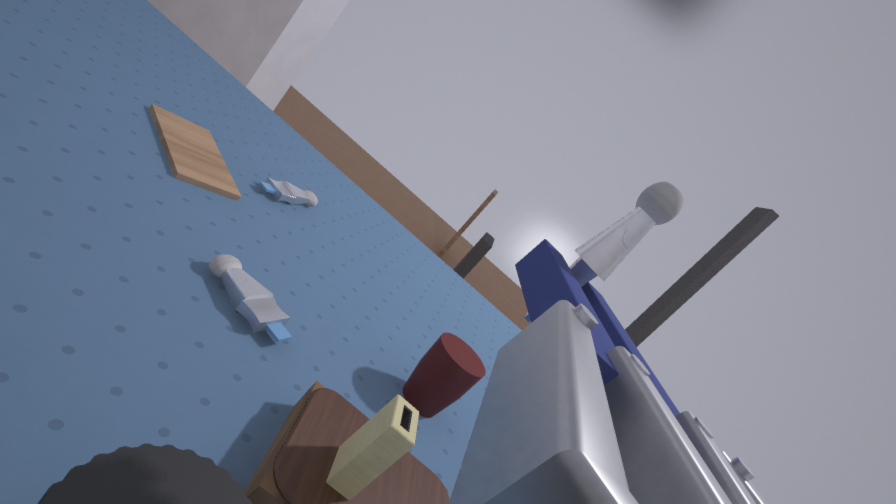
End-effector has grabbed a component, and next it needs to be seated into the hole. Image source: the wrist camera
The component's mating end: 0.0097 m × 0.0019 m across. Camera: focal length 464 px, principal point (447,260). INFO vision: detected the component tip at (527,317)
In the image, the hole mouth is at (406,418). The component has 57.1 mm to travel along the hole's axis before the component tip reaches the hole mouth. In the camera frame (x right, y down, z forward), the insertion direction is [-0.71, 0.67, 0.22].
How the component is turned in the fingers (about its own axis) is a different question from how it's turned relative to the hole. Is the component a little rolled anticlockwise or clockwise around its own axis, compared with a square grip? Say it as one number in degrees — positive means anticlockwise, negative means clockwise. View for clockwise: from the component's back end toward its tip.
-25

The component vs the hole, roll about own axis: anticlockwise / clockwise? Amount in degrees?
Clockwise, 19°

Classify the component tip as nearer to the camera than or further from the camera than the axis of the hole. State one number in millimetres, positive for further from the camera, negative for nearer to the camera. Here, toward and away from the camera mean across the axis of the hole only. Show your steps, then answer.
Tip at (527,317), hole at (406,418)
Gap along the axis ≈ 57.1 mm
Pushed straight in, it lands at (404,423)
Its miss has a component of 4.8 px nearer to the camera
Scale that way ≈ 1.46 px/mm
Offset = 4.8 / 1.46 = 3.3 mm
=> -3.3
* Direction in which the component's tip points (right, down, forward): [-0.71, 0.67, 0.22]
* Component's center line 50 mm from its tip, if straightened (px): (653,208)
